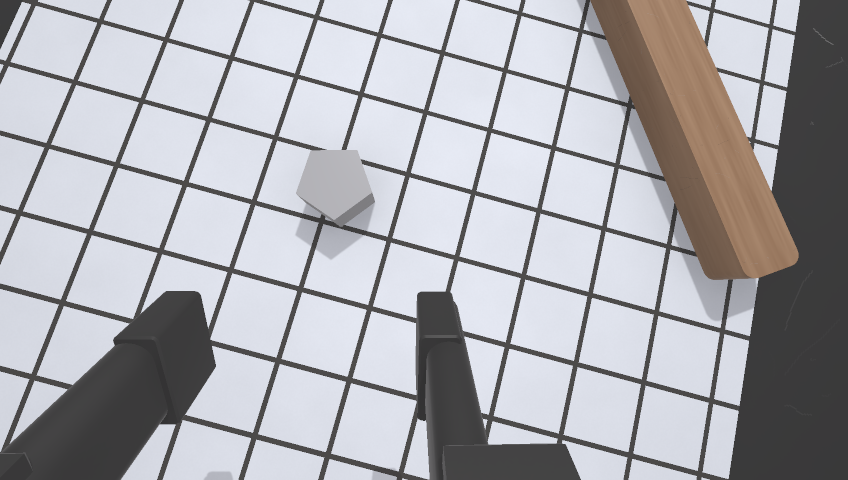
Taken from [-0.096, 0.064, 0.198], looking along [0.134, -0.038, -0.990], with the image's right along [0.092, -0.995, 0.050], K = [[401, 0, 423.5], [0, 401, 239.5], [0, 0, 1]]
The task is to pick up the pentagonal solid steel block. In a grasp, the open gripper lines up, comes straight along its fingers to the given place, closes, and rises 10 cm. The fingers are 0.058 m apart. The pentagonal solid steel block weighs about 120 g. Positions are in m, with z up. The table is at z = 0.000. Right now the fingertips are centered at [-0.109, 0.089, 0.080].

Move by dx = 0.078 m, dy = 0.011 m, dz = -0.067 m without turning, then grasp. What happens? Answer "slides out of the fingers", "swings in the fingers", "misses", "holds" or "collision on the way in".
holds
